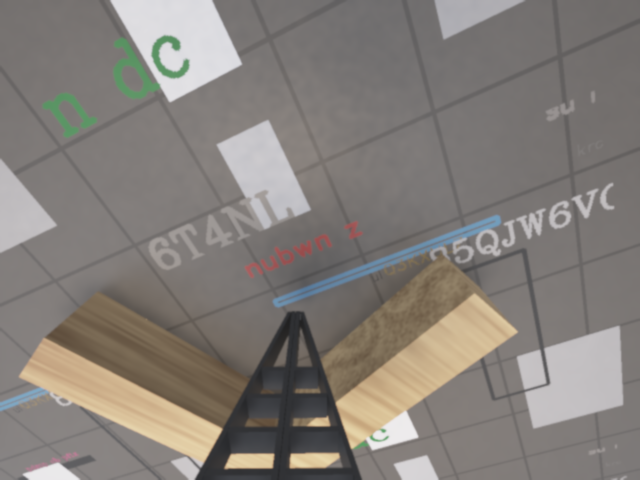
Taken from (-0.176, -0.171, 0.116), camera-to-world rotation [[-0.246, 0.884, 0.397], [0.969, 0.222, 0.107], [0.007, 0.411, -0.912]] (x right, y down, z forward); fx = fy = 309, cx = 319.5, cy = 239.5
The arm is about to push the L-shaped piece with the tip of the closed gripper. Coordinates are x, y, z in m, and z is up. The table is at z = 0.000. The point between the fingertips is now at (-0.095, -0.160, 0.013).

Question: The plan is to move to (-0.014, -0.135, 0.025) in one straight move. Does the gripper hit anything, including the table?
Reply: Yes

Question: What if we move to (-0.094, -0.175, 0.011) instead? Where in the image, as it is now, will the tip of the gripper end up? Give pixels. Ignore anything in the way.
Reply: (261, 309)

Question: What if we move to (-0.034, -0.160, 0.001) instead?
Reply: (272, 393)

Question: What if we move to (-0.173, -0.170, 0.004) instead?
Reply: (320, 113)
